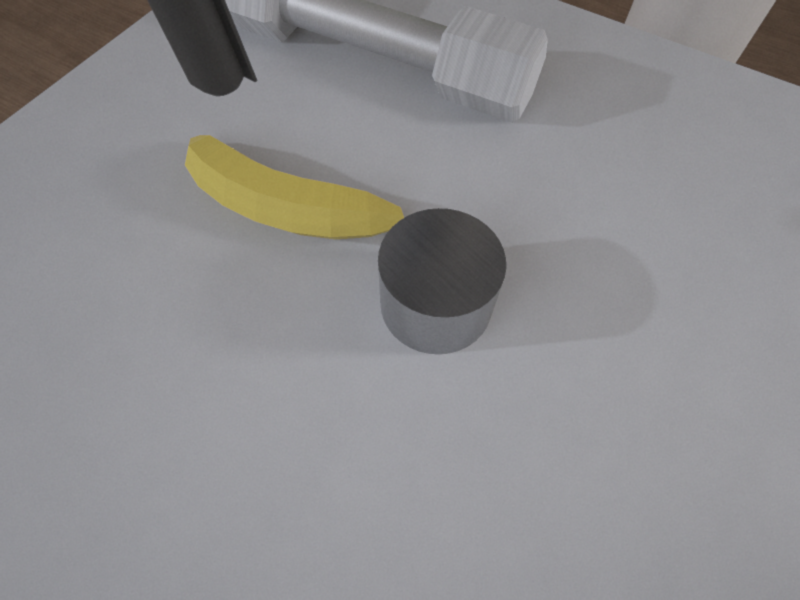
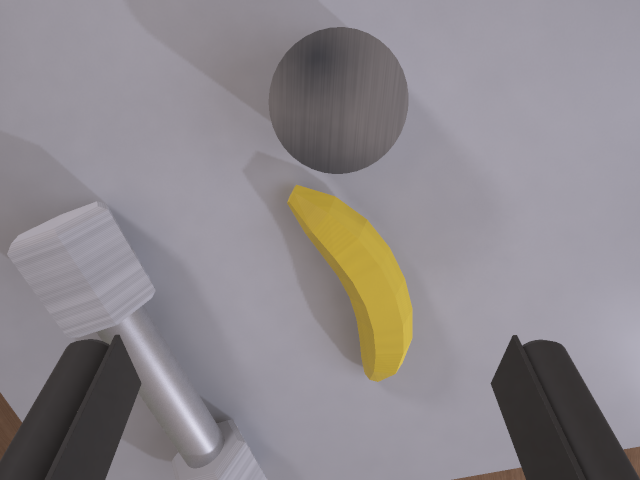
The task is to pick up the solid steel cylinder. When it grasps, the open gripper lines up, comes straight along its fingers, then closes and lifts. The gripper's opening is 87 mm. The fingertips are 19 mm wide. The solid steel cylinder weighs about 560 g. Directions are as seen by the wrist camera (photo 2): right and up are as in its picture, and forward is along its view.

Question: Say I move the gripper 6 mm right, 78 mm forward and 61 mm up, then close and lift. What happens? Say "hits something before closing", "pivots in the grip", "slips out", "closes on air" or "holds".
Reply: slips out

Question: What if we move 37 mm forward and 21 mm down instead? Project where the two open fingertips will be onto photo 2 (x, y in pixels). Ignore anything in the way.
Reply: (183, 391) and (449, 391)

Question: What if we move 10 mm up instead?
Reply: (131, 317) and (500, 317)

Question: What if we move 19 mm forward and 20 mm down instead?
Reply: (163, 411) and (470, 411)

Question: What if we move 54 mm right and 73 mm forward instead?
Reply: (343, 308) and (553, 308)

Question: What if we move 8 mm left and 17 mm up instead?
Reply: (95, 288) and (464, 289)

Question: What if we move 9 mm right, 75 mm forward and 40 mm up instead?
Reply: (236, 212) and (443, 213)
